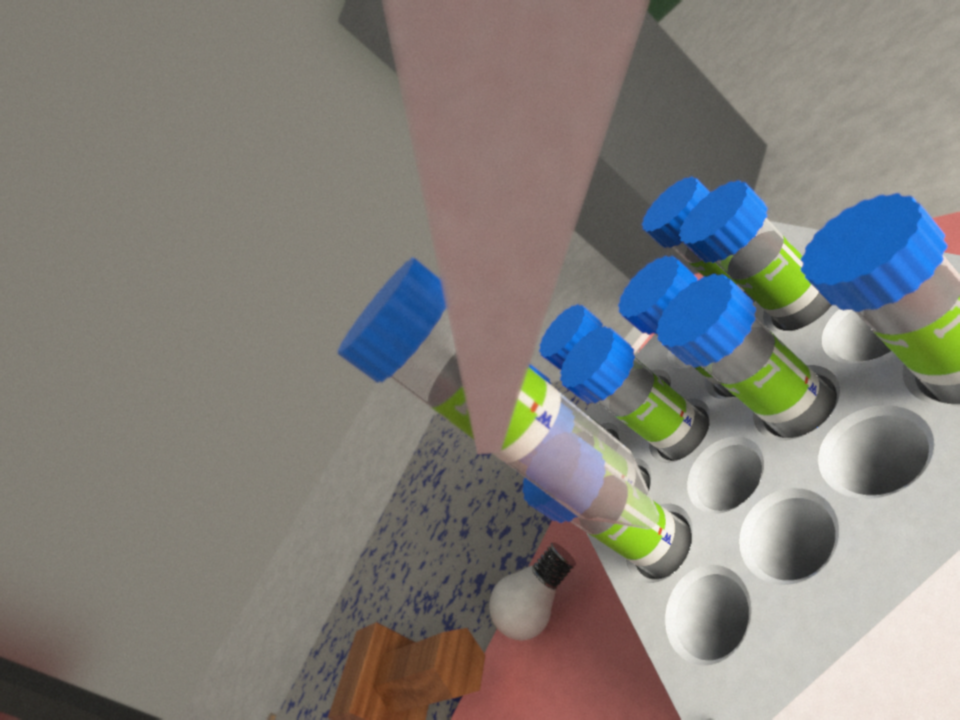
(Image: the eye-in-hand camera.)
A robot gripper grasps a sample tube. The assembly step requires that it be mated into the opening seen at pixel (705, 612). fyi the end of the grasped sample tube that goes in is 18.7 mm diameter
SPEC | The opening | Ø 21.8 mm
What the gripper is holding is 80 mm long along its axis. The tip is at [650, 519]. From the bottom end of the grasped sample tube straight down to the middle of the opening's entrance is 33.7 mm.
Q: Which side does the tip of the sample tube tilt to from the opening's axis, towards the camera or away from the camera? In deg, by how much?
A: towards, 1 degree
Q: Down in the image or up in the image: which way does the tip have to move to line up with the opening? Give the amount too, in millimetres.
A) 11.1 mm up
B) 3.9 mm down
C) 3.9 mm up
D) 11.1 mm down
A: D
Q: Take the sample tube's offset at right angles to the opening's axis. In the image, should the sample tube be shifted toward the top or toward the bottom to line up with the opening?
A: Toward the bottom
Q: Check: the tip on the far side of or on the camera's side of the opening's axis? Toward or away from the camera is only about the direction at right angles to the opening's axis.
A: camera's side
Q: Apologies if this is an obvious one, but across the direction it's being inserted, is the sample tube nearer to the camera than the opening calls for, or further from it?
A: nearer
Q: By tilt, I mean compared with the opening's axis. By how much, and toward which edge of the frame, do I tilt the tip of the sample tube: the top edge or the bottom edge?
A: 2° toward the top edge
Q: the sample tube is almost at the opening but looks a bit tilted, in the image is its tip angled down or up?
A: its tip is angled down.
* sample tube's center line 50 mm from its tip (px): [491, 395]
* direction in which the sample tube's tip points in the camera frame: [0.75, 0.60, 0.29]
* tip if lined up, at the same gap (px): [614, 552]
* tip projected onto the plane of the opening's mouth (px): [741, 583]
